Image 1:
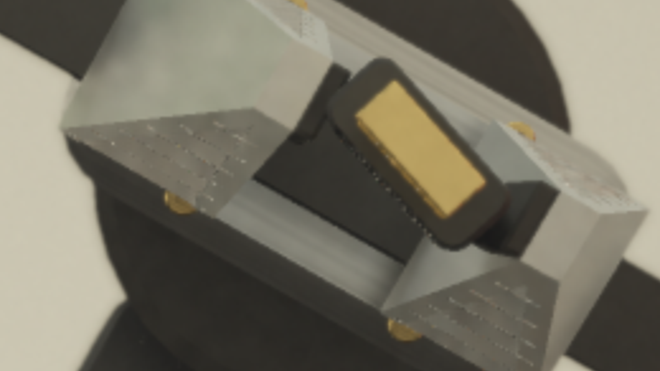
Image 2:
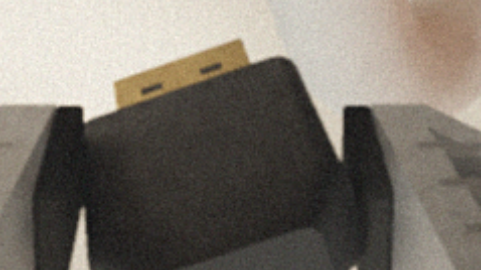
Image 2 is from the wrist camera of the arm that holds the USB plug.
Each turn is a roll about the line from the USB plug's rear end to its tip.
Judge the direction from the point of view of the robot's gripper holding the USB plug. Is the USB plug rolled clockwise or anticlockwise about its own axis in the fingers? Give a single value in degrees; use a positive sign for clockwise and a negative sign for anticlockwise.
-18
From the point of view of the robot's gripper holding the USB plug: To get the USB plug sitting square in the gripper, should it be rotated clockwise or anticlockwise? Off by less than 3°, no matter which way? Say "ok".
clockwise
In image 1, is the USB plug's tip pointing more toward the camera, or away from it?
toward
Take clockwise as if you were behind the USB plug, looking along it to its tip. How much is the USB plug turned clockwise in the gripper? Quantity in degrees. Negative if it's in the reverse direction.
-18
